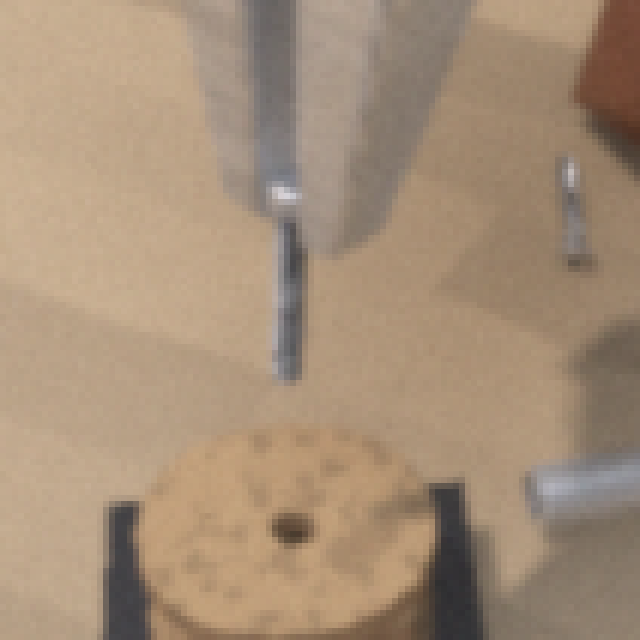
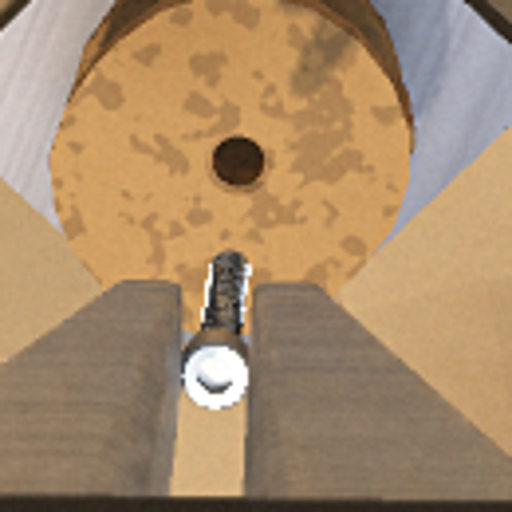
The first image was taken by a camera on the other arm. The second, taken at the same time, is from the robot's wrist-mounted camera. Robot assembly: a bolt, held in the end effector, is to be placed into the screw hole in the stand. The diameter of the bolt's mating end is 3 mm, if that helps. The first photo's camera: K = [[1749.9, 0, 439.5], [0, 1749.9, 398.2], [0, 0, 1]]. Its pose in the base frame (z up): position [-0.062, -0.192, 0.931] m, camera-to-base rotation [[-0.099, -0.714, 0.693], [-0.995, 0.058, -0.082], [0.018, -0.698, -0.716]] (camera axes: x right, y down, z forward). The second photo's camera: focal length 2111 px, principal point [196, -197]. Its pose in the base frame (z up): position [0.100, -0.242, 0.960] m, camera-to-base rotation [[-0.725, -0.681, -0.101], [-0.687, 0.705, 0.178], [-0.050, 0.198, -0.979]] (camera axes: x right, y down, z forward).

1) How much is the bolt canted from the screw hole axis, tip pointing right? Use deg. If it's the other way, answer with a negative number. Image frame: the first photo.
-4
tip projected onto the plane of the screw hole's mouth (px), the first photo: [296, 524]
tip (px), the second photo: [230, 267]
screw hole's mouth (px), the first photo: [293, 525]
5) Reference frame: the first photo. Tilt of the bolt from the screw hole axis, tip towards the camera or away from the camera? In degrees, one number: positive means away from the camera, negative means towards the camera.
-5
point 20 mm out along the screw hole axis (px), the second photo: [230, 259]
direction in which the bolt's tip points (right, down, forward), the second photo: [0.06, -0.09, 0.99]
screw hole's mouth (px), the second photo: [238, 163]
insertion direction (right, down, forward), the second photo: [0.05, -0.20, 0.98]
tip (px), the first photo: [287, 376]
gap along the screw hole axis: 22 mm
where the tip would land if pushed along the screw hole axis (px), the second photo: [239, 160]
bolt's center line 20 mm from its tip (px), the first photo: [292, 204]
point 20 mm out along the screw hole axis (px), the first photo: [285, 392]
